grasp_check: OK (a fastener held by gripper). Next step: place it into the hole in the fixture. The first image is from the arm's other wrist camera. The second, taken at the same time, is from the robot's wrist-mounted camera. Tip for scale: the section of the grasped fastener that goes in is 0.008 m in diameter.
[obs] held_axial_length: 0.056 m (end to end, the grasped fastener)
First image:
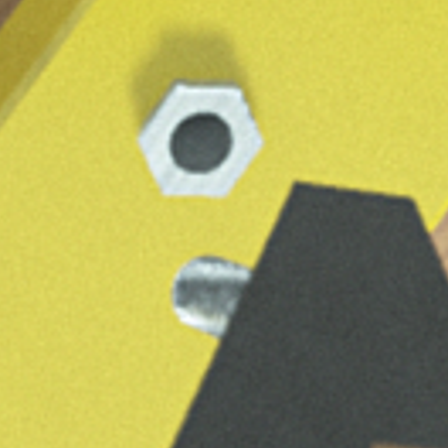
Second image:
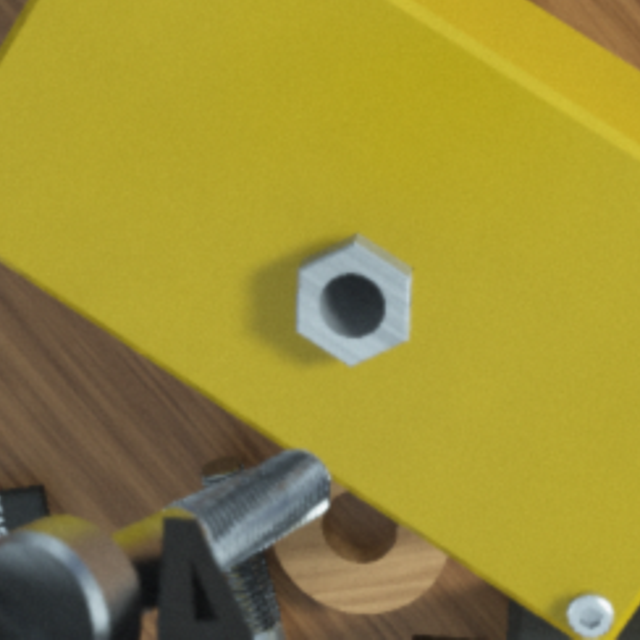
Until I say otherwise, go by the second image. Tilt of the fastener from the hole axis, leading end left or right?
Right
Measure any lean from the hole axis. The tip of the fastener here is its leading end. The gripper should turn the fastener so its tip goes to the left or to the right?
So the tip goes to the left.
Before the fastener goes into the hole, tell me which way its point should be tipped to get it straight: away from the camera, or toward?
Toward
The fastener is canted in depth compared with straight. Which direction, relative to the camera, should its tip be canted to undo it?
Toward the camera
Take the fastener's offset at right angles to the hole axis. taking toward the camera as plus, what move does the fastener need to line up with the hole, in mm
+2.6 mm
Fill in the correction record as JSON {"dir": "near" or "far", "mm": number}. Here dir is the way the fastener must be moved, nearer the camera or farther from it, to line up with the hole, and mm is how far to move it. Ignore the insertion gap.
{"dir": "near", "mm": 2.6}
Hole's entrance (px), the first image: x=201, y=143
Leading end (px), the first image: x=203, y=289
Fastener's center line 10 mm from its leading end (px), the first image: x=228, y=300
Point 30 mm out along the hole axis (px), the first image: x=215, y=225
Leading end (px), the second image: x=301, y=484
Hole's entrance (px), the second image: x=352, y=305
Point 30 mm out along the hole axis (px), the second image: x=324, y=392
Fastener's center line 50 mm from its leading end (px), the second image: x=60, y=609
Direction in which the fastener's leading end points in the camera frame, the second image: [0.41, 0.11, 0.91]
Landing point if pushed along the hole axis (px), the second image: x=350, y=324
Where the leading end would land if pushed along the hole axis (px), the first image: x=182, y=141
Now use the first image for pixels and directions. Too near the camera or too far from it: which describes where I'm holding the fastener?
Too near the camera.
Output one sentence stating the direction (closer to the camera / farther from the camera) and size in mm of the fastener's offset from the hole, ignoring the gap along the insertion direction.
The fastener is 0.8 mm closer to the camera.
